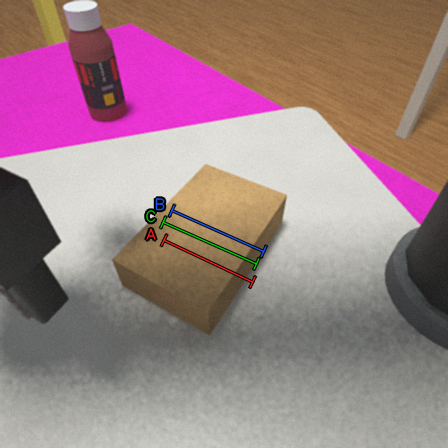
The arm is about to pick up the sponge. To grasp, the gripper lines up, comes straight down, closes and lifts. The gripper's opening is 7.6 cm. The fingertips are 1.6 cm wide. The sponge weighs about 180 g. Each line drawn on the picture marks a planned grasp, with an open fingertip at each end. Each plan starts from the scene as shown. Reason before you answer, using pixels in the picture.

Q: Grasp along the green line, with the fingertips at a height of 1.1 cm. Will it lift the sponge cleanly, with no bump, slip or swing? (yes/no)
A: Open fingertips: [163, 222] and [256, 263]
Way in: clear.
The fingers overlap it by 1.9 cm from their tips.
Width at the pads: 6.9 cm
Once gripped, the pads press on it head-on.
Weight: about 180 g
Center of mass: [207, 238], 0.1 cm horizontally from the middle of where it's gripped
The pads can hold that.
Answer: yes

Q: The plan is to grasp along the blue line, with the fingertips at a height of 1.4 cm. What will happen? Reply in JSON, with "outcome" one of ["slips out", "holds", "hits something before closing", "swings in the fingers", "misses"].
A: Open fingertips: [171, 210] and [263, 251]
Way in: clear.
The fingers overlap it by 1.6 cm from their tips.
Width at the pads: 6.8 cm
Once gripped, the pads press on it head-on.
Weight: about 180 g
Center of mass: [207, 238], 1.0 cm horizontally from the middle of where it's gripped
The pads can hold that.
Answer: {"outcome": "holds"}
